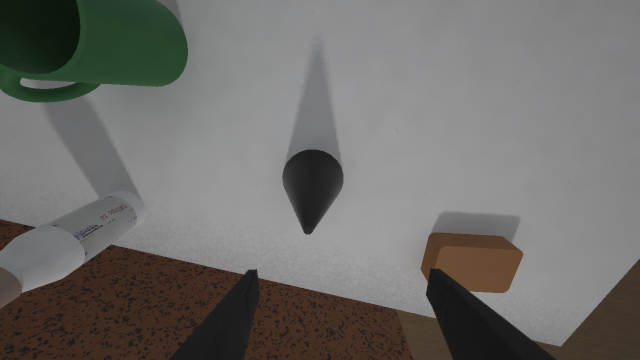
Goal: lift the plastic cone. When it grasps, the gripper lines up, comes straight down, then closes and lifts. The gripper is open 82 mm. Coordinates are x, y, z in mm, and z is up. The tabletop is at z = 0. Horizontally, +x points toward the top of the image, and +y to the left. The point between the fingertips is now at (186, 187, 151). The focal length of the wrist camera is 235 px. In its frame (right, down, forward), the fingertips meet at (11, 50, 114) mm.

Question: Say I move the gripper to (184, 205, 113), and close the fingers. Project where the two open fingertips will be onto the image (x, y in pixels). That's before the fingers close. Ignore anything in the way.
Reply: (246, 241) and (375, 240)

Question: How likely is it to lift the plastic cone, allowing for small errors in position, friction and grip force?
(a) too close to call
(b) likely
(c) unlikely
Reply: c

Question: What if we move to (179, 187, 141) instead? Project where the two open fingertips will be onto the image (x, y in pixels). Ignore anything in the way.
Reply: (264, 279) and (417, 278)

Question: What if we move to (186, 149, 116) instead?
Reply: (334, 241) and (465, 240)

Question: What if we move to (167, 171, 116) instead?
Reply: (300, 266) and (426, 265)

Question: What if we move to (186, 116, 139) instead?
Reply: (399, 266) and (554, 266)

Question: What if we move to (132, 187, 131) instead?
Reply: (273, 326) and (401, 326)

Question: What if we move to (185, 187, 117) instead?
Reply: (272, 243) and (404, 242)

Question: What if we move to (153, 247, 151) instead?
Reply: (152, 331) and (305, 330)

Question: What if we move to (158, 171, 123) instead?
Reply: (299, 285) and (428, 284)
